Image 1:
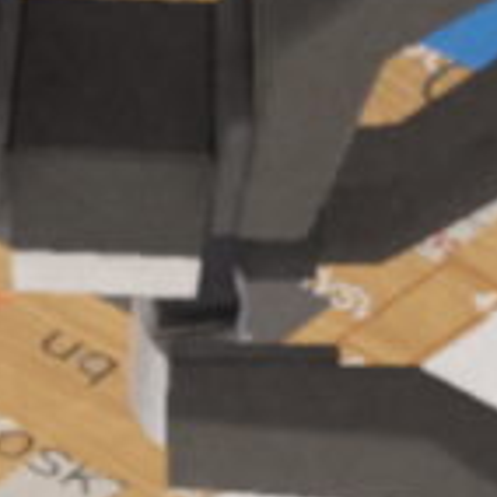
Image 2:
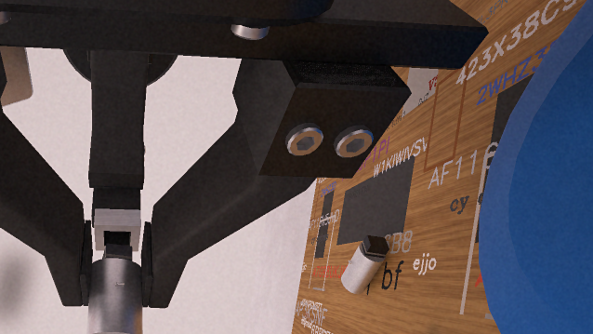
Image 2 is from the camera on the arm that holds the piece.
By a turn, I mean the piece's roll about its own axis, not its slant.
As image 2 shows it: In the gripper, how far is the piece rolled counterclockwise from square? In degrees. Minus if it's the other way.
-10
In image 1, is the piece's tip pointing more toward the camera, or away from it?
Toward
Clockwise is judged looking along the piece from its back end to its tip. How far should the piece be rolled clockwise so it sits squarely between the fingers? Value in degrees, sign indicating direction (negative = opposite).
-10
